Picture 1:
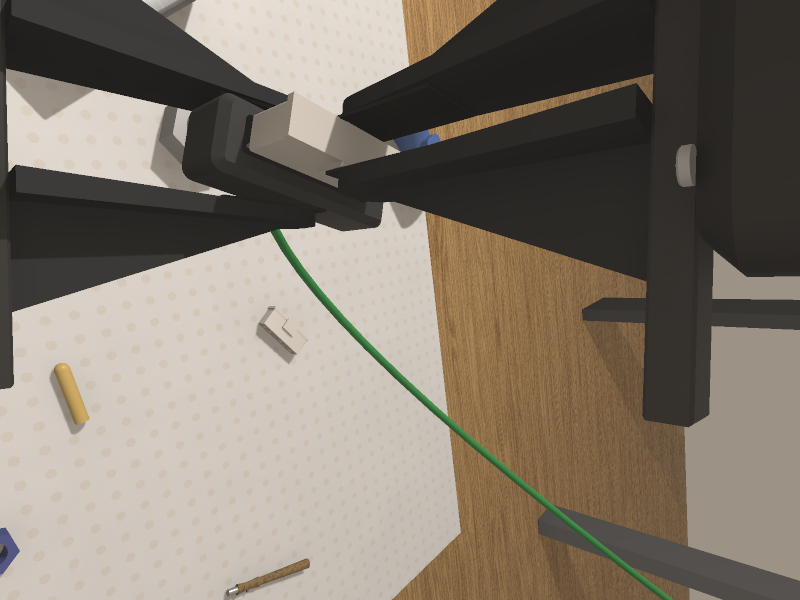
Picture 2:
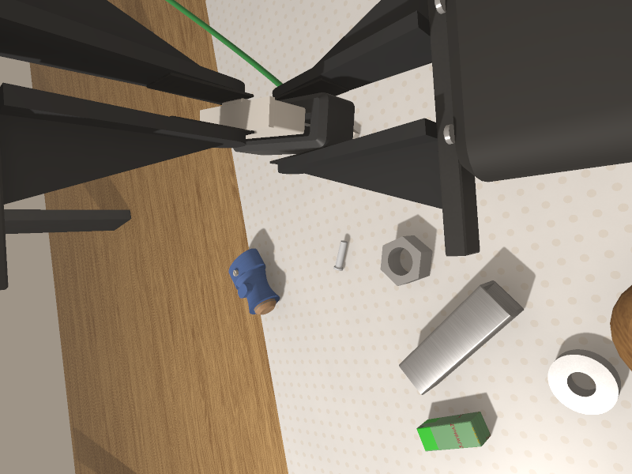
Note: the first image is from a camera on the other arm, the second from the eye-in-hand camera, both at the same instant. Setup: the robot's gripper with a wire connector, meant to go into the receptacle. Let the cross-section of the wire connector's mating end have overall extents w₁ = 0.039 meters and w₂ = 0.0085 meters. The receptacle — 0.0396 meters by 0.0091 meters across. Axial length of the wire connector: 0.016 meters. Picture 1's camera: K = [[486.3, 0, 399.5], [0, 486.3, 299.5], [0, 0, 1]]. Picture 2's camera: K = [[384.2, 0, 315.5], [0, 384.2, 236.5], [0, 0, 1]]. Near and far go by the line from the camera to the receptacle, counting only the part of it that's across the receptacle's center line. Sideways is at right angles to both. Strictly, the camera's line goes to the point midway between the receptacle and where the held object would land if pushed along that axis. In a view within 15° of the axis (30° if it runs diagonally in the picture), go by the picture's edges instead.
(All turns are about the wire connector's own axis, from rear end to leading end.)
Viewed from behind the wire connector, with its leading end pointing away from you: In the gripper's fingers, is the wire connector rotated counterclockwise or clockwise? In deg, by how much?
Clockwise, 5 degrees
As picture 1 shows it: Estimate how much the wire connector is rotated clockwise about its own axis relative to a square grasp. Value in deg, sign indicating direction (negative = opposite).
5
